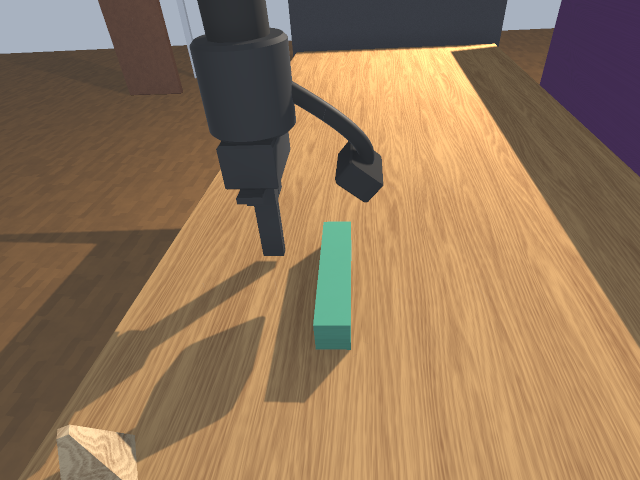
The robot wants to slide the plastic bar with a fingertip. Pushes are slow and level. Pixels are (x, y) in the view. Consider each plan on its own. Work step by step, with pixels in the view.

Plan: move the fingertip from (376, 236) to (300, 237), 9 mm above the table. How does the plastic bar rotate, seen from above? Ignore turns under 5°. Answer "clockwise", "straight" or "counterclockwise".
Center of mass: (335, 277)
Looking along the push, its line passes 68 mm right of the center of mass.
Pushing on the right turns it counterclockwise.
Answer: counterclockwise

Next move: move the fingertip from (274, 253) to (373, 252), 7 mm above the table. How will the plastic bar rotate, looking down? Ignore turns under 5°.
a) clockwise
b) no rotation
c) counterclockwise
Center of mass: (335, 277)
Looking along the push, its line passes 45 mm left of the center of mass.
Pushing on the left turns it clockwise.
Answer: a

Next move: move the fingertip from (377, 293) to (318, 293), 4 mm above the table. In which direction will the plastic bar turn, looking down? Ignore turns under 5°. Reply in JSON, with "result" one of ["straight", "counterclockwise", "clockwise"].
Center of mass: (335, 277)
Looking along the push, its line passes 10 mm left of the center of mass.
Pushing on the left turns it clockwise.
Answer: {"result": "clockwise"}

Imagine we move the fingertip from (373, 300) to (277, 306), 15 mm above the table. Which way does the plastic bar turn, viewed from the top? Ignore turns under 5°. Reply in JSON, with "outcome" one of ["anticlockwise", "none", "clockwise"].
Center of mass: (335, 277)
Looking along the push, its line passes 32 mm left of the center of mass.
Pushing on the left turns it clockwise.
Answer: {"outcome": "clockwise"}

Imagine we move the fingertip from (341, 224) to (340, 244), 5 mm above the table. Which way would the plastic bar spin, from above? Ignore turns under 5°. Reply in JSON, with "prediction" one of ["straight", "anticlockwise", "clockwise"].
Center of mass: (335, 277)
Looking along the push, its line passes 3 mm left of the center of mass.
That leaves almost no lever to turn it.
Answer: {"prediction": "straight"}

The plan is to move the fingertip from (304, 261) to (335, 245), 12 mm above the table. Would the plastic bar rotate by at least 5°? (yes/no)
Center of mass: (335, 277)
Looking along the push, its line passes 38 mm left of the center of mass.
Pushing on the left turns it clockwise.
Answer: yes
